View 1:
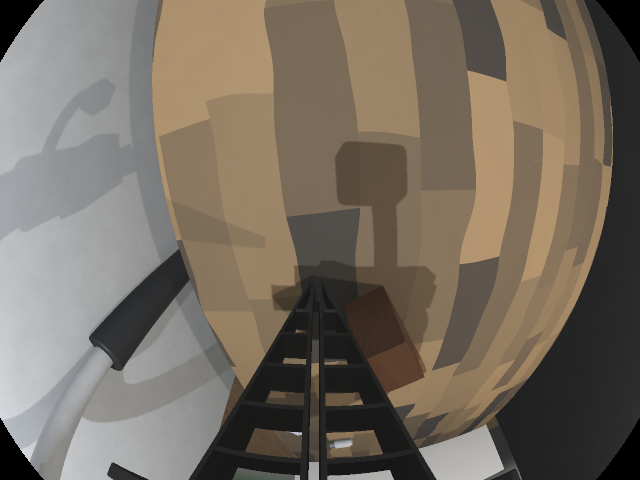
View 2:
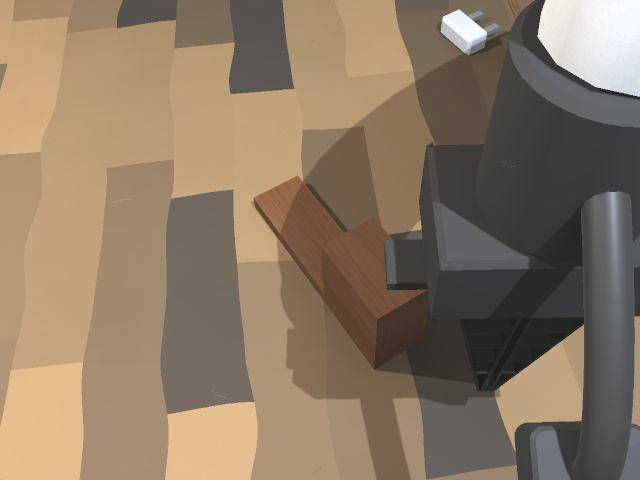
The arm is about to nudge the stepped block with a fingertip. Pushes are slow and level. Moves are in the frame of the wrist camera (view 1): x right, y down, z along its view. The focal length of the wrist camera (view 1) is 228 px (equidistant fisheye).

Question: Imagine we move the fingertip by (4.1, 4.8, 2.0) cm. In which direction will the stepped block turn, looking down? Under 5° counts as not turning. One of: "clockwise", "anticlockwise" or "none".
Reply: none

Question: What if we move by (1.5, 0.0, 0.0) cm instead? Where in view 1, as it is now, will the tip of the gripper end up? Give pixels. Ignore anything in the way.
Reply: (340, 287)

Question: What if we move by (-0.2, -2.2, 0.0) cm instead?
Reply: (313, 252)

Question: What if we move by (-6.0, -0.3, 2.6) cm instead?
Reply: (239, 274)
